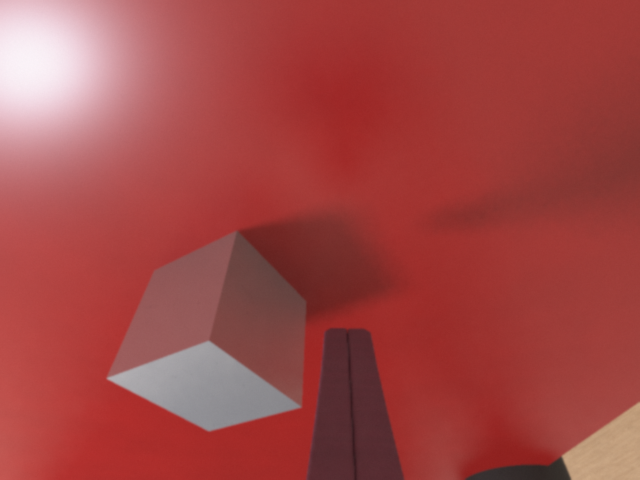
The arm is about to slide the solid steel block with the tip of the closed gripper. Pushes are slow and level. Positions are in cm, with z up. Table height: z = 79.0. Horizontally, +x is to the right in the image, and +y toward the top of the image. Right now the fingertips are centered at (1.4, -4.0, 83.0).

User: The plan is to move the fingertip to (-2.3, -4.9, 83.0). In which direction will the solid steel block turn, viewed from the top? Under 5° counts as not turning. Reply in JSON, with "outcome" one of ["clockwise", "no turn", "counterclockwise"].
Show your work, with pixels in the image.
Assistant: The push goes from (347, 331) to (226, 347).
In the image, it goes mostly left.
The center of mass is at (222, 333). Projected to the push's height, it's at (213, 375).
The push's line passes above the center of mass.
Pushing left, above the center of mass, turns it counterclockwise.
Answer: {"outcome": "counterclockwise"}

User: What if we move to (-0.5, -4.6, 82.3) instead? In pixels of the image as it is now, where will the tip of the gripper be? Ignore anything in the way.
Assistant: (286, 322)

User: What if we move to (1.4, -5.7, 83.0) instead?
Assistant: (344, 361)
